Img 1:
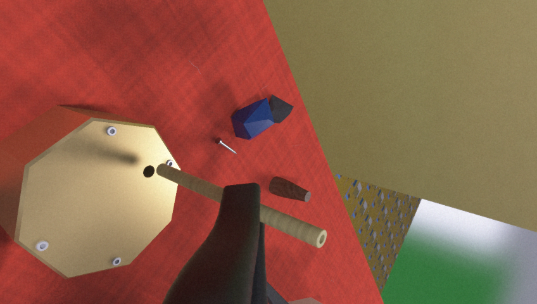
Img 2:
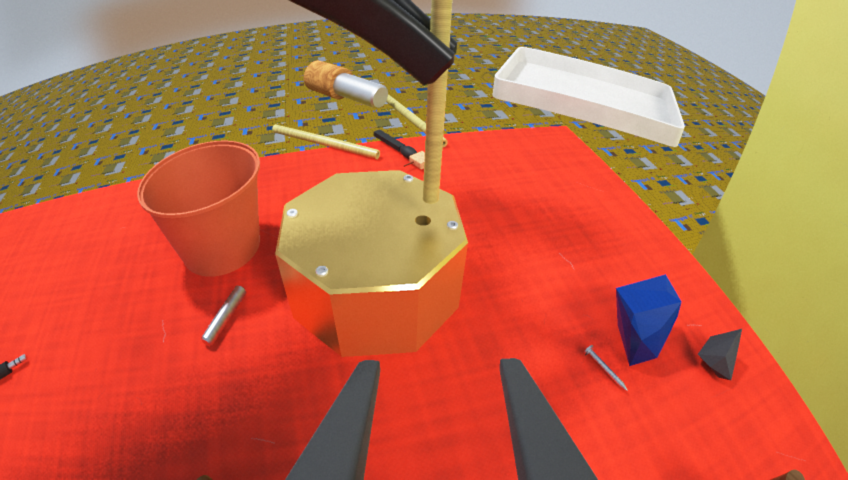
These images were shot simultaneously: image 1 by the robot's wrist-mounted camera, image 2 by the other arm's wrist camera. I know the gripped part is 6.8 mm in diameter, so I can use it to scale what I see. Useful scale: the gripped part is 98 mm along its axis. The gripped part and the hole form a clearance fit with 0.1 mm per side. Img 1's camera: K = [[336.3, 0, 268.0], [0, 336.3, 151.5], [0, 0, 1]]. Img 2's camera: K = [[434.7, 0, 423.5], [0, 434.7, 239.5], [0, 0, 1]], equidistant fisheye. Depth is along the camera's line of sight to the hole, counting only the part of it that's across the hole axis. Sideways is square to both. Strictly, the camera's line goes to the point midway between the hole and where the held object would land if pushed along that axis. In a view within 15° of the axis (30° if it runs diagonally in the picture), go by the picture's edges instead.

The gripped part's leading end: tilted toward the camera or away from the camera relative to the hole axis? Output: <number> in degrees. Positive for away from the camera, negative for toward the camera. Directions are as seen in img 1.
0

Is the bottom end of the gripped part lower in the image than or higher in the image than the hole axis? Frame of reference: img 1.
higher
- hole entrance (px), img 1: (148, 171)
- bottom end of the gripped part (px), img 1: (161, 169)
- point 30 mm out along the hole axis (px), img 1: (182, 187)
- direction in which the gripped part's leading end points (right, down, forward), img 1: [-0.77, -0.22, 0.60]
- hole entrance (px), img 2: (422, 220)
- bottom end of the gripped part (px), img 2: (430, 198)
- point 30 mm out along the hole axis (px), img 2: (425, 161)
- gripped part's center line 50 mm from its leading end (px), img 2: (437, 88)
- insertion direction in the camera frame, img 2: [-0.04, 0.74, 0.67]
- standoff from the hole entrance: 9.9 mm
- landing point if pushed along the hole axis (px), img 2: (429, 217)
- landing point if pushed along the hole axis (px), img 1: (151, 165)

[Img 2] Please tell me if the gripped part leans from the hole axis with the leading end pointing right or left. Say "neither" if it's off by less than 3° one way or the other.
neither

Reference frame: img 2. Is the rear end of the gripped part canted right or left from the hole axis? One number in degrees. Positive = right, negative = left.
0
